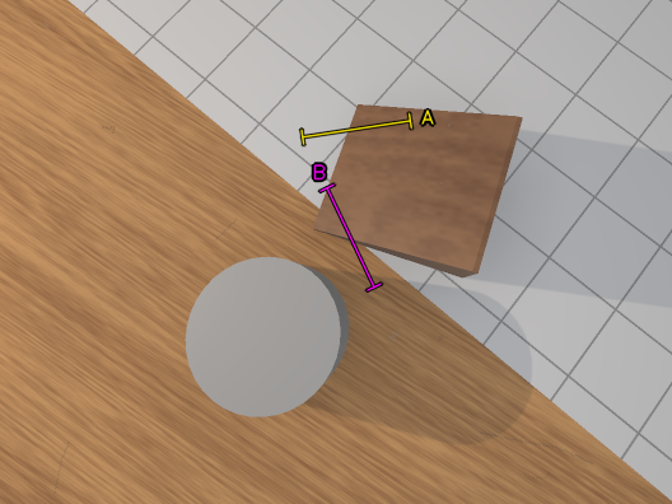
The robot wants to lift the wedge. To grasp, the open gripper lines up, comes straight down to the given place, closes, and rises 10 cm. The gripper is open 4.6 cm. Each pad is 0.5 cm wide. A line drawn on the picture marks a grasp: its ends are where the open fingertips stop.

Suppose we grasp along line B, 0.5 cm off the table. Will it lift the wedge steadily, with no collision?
No
